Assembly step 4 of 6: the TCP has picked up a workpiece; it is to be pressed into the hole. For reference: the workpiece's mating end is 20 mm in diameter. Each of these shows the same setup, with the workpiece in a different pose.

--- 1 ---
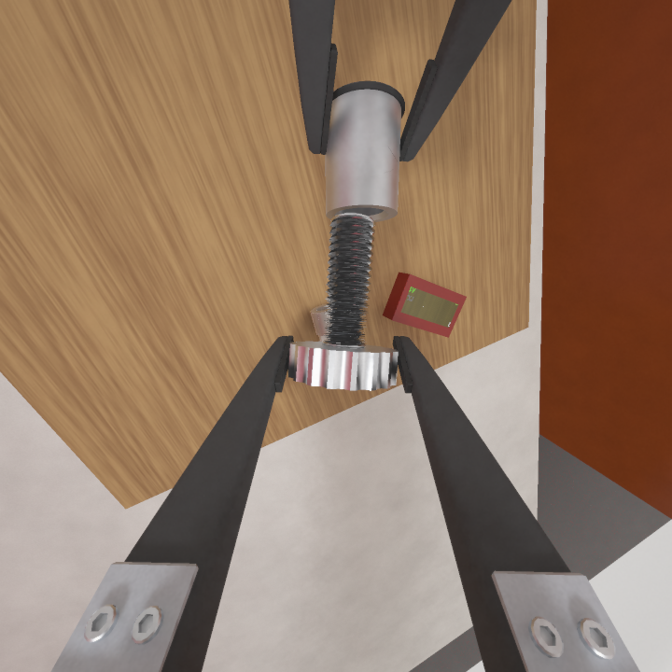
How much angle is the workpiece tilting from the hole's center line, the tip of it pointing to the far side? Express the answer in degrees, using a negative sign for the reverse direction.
8.7
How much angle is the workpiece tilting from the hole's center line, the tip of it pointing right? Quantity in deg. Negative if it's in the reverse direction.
3.7

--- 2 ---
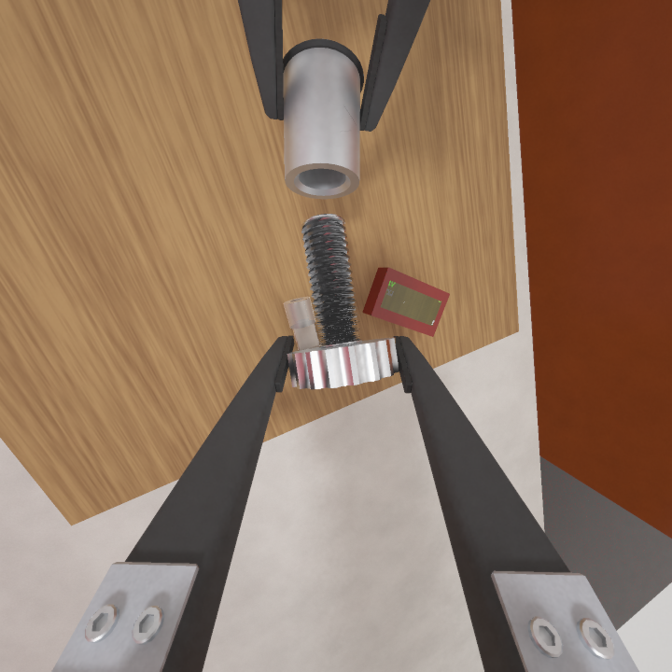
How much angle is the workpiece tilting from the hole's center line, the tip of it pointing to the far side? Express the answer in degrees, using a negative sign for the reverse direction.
5.7
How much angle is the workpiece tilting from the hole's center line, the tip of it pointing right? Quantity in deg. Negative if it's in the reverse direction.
-8.1

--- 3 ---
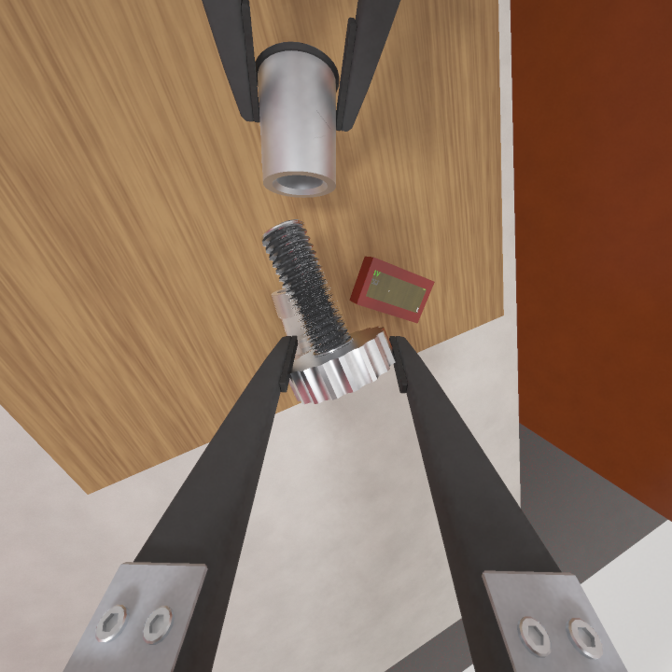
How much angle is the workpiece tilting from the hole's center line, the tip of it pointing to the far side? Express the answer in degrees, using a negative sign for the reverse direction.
6.5
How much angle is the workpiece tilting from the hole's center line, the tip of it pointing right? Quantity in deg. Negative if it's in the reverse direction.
-22.4

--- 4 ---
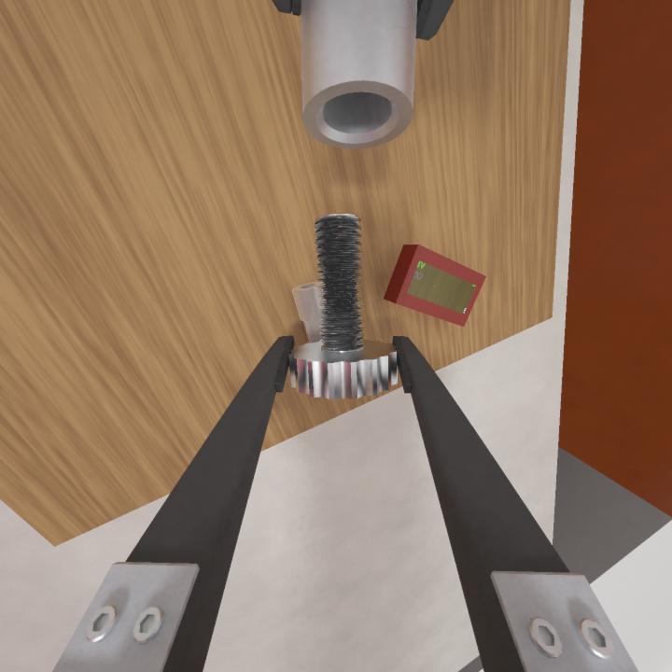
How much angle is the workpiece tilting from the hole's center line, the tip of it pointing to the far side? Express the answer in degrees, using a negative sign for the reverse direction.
0.8
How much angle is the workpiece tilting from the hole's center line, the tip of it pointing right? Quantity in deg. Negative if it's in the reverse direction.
-2.2

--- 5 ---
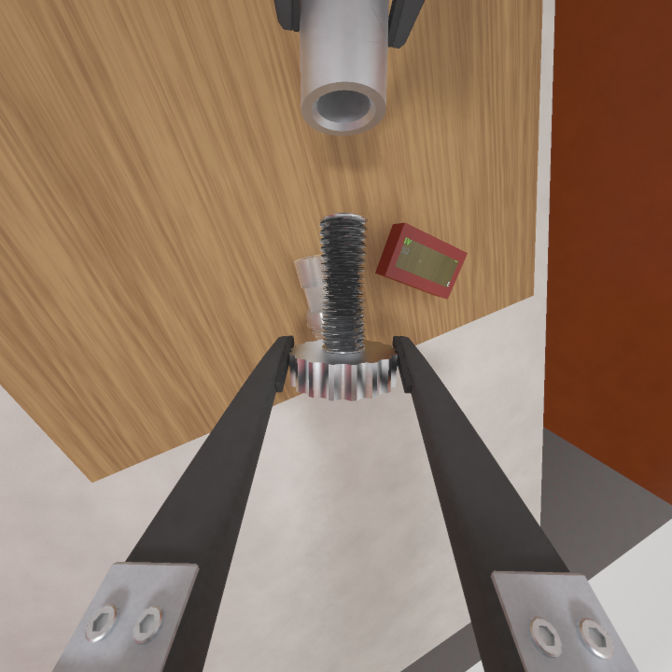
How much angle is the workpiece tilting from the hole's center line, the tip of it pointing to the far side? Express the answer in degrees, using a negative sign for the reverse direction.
0.0
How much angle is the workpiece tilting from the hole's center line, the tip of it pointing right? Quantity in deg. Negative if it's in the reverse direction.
0.0

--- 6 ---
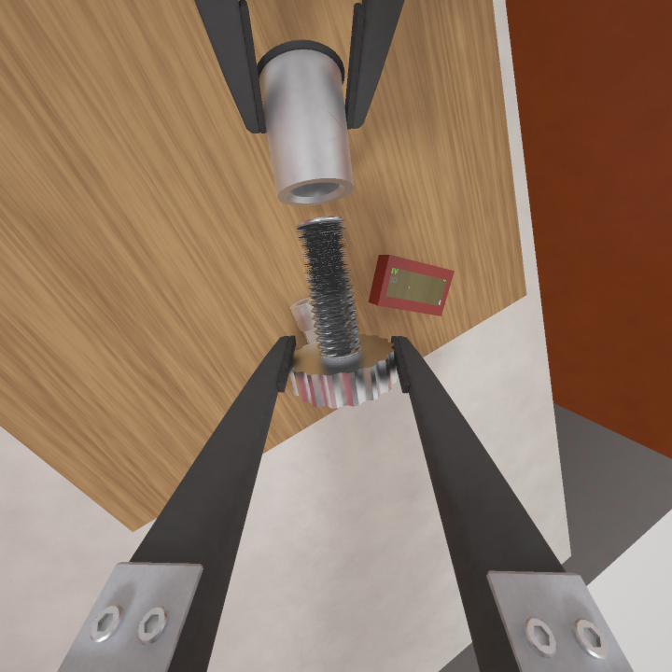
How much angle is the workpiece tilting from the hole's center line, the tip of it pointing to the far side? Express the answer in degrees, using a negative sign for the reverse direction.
-5.8
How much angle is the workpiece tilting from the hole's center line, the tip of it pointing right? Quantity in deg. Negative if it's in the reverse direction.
-1.1

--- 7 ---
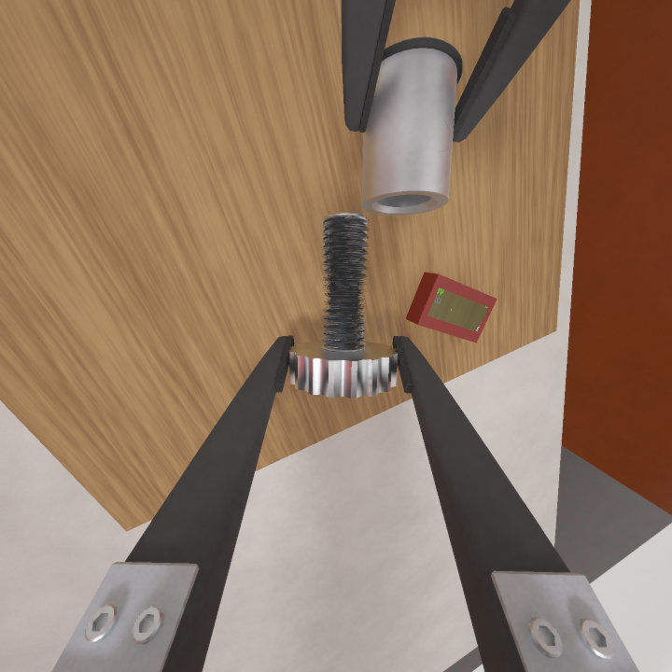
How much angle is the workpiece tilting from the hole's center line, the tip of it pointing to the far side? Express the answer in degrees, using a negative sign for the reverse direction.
2.5
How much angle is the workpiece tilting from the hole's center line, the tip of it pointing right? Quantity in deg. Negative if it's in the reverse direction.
0.8

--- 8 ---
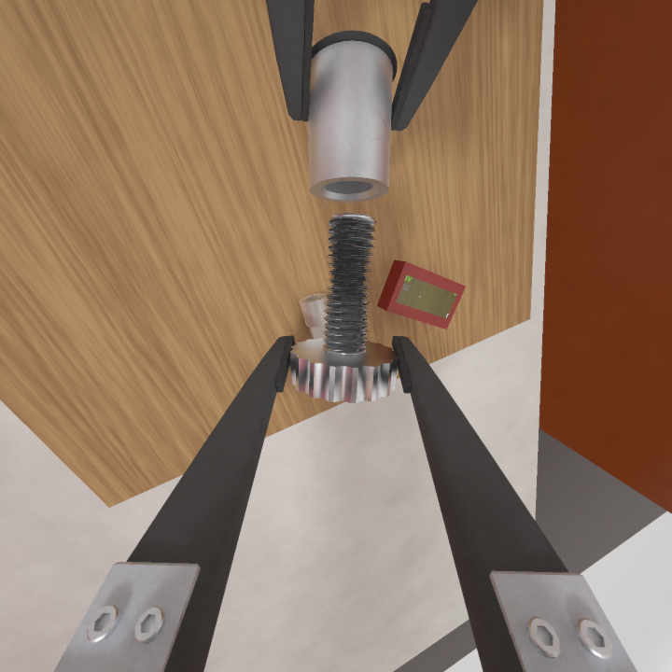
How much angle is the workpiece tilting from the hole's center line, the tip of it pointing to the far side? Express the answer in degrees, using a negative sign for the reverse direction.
-0.2
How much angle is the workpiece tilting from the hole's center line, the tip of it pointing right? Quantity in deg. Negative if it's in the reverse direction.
3.2
